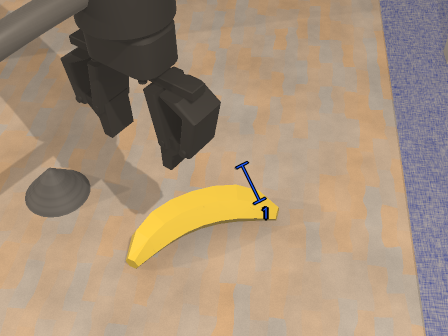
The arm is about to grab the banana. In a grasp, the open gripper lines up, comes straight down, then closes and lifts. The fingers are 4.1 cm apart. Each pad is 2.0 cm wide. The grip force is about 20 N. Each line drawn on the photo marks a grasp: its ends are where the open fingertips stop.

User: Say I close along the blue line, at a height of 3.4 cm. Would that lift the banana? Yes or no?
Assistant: No
